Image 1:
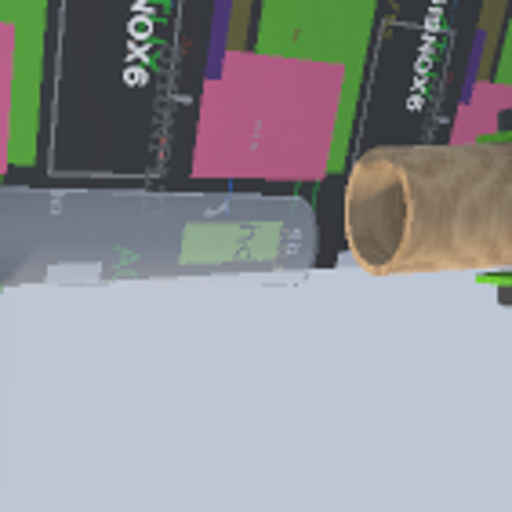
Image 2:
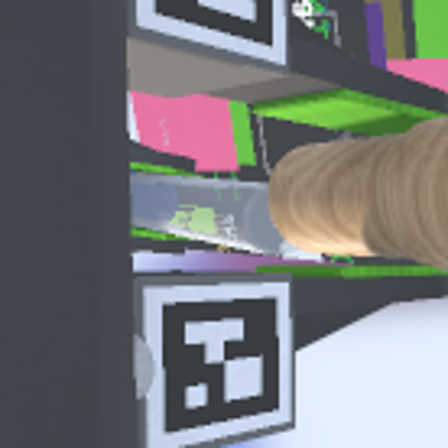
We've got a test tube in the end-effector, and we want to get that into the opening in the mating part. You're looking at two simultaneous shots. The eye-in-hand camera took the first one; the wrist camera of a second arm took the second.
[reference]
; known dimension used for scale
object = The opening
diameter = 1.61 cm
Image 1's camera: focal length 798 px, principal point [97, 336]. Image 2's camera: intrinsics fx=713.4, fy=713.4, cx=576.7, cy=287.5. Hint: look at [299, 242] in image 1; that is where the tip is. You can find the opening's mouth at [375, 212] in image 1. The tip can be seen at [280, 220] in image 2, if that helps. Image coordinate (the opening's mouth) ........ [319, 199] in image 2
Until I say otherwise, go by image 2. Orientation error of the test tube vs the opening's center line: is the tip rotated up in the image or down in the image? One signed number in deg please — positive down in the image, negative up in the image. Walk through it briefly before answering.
Tip at [280, 220]
50 mm back along its center line: [172, 204]
If it were straight, that would be at [169, 220]
The difference has a component of 16.0 px up in the image
At about 4.39 px/mm, that's 16.0 / 4.39 = 3.6 mm
Its tail end leans asin(3.6 / 50) = 4° that way, so its tip points down in the image
=> 4
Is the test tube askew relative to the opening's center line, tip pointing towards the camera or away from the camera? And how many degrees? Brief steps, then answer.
Tip at [280, 220]
50 mm back along its center line: [172, 204]
If it were straight, that would be at [169, 220]
The difference has a component of 3.7 px away from the camera
At about 4.66 px/mm, that's 3.7 / 4.66 = 0.8 mm
Its tail end leans asin(0.8 / 50) = 1° that way, so its tip points towards the camera
=> 1° towards
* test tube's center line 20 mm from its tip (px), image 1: [167, 239]
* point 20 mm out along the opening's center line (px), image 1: [249, 219]
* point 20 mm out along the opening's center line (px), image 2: [263, 201]
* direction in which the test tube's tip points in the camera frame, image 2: [0.76, 0.13, -0.63]
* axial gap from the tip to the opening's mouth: 12.4 mm
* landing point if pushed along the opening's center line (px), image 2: [317, 220]
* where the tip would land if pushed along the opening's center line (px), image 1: [377, 237]
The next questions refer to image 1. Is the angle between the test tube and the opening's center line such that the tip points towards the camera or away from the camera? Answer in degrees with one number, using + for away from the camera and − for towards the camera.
0
